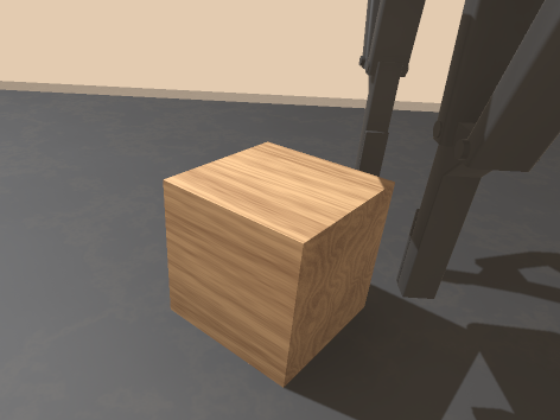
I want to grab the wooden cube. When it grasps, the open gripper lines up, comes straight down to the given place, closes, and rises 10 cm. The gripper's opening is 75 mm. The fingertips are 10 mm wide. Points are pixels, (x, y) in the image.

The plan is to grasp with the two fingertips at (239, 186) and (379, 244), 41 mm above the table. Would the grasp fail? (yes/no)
no
